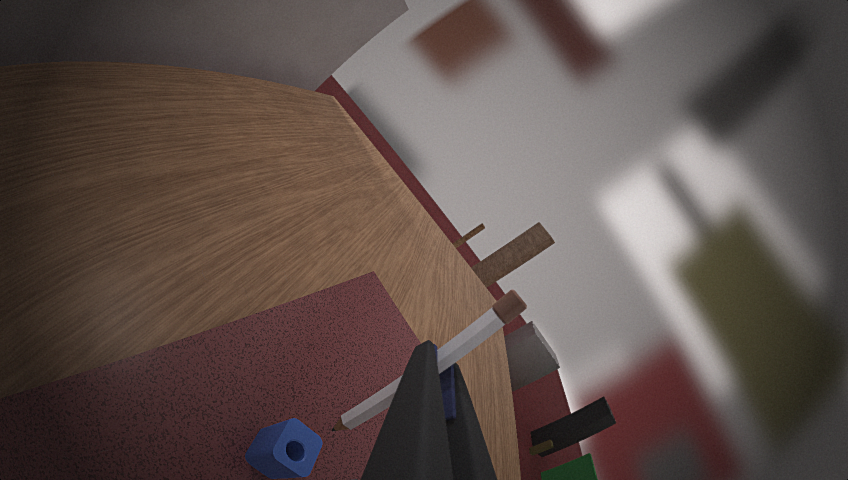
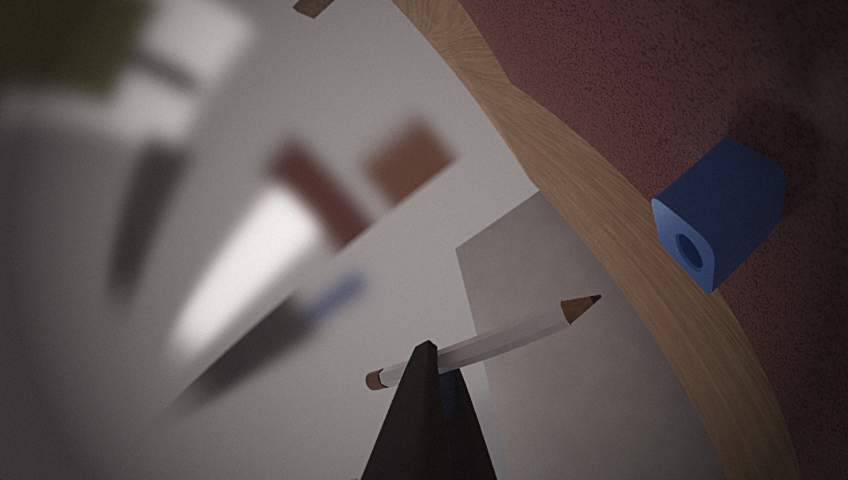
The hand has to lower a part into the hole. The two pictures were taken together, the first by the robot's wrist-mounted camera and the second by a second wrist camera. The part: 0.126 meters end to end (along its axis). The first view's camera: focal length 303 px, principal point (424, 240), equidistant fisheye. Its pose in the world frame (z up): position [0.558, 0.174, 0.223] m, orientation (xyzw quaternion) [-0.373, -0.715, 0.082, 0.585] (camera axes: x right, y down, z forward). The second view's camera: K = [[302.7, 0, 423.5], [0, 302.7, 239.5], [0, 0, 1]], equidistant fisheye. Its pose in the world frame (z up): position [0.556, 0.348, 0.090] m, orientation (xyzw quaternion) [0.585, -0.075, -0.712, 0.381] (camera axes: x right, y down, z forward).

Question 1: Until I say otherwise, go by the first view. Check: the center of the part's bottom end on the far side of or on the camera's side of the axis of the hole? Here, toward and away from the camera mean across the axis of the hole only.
far side
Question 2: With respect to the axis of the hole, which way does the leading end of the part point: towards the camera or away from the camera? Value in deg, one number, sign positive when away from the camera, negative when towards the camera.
-6
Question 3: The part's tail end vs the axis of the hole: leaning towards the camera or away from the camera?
away
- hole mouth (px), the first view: (296, 451)
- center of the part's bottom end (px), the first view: (332, 430)
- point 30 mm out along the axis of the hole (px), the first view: (323, 445)
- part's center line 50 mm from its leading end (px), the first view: (394, 392)
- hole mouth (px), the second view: (688, 252)
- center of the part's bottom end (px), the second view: (601, 295)
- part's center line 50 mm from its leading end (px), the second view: (488, 345)
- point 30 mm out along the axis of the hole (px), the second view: (624, 302)
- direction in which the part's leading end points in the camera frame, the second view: [0.73, -0.47, -0.49]
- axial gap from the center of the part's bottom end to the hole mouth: 35 mm
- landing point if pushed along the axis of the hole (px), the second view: (674, 241)
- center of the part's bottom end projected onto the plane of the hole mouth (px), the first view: (299, 439)
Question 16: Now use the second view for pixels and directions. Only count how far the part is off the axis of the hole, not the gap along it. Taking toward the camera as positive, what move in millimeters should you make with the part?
6 mm
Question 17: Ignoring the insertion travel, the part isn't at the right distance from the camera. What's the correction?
Bring it closer to the camera.
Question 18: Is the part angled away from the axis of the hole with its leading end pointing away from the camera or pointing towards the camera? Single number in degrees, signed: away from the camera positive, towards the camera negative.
-9
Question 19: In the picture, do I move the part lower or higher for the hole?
Move it lower in the picture.
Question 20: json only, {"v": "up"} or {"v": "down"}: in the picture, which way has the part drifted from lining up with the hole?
{"v": "up"}
